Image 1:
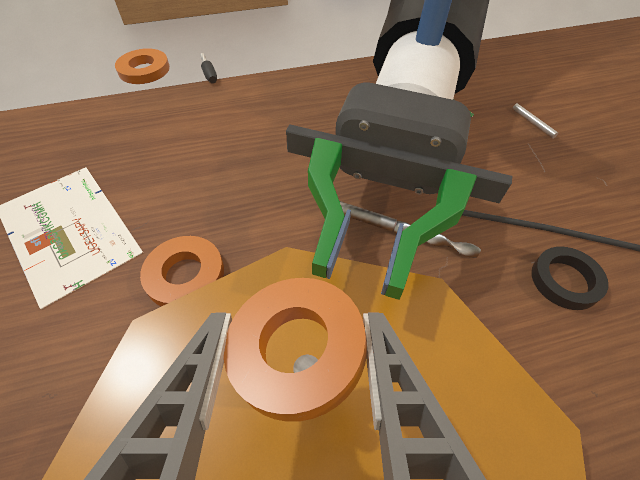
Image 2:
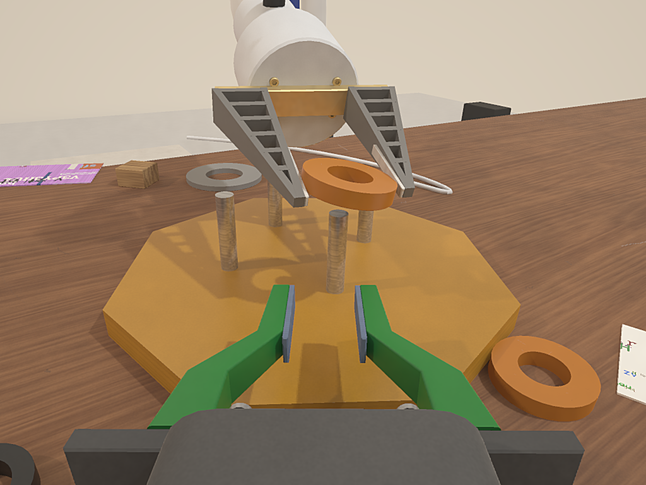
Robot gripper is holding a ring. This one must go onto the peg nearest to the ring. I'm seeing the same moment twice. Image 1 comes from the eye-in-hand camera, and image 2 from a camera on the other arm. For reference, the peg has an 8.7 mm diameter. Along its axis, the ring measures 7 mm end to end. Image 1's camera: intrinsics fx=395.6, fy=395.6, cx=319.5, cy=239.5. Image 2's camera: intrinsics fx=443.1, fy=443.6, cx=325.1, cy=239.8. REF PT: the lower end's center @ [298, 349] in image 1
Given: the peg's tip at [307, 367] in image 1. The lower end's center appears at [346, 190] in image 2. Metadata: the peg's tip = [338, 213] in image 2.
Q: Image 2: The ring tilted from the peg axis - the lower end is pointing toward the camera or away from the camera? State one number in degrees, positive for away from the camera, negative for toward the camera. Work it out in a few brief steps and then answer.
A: Lower end at [346, 190]
10 mm back along its center line: [351, 168]
If it were straight, that would be at [347, 168]
The difference has a component of 0.1 px away from the camera
At about 0.73 px/mm, that's 0.1 / 0.73 = 0.1 mm
Its upper end leans asin(0.1 / 10) = 1° that way, so its lower end points toward the camera
=> -1
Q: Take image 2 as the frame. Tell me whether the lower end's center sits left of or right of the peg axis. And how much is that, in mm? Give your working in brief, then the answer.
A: Lower end at [346, 190], peg at [338, 213]
Gap along the axis ≈ 11.1 mm
Pushed straight on, it lands at [345, 214]
Its miss has a component of 6.5 px right
Scale that way ≈ 2.27 px/mm
Offset = 6.5 / 2.27 = 2.9 mm
=> Right, 2.9 mm
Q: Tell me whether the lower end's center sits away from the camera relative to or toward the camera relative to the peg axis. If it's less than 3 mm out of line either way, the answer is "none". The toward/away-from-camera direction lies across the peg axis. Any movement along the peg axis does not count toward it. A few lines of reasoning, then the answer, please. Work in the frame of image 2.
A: Image 2: lower end at [346, 190], peg at [338, 213]
Image 1: lower end at [298, 349], peg at [307, 367]
Let g be the gap along the axis, d the offset away from image 2's camera, and s the offset to the right in image 2
s ≈ 2.8 mm
In image 2 it looks 9.8 mm out along the axis: 0.92 g + 0.39 d = 9.8
In image 1 it looks 5.6 mm out along the axis: 0.32 g - 0.85 d + 0.42 s = 5.6
Solving: g = 11.1 mm, d = -1.0 mm
=> none
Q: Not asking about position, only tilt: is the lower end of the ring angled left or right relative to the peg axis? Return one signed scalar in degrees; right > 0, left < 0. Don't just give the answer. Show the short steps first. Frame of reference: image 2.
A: Lower end at [346, 190]
10 mm back along its center line: [351, 168]
If it were straight, that would be at [347, 168]
The difference has a component of 3.9 px right
At about 2.4 px/mm, that's 3.9 / 2.4 = 1.6 mm
Its upper end leans asin(1.6 / 10) = 9° that way, so its lower end points left
=> -9
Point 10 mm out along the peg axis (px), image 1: [306, 356]
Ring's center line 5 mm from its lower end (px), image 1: [294, 341]
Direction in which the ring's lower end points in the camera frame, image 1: [0.16, 0.62, 0.77]
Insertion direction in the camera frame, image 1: [0.00, 0.59, 0.81]
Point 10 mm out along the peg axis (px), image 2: [339, 191]
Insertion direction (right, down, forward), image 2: [-0.03, 0.89, 0.45]
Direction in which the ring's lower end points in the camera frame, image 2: [-0.20, 0.88, 0.44]
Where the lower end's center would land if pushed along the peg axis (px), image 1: [299, 361]
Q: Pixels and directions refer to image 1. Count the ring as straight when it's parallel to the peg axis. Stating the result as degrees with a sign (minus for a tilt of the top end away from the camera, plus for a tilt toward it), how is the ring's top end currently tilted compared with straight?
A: -4°
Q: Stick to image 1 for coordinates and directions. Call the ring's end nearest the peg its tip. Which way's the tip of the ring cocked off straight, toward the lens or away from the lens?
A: Toward
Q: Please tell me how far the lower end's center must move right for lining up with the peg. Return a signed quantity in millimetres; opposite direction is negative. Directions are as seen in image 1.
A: 2.0
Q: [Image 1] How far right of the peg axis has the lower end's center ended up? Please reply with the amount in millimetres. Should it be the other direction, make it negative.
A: -2.0
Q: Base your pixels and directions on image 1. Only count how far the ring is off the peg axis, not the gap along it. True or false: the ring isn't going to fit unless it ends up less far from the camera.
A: True
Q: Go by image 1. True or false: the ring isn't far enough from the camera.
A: False
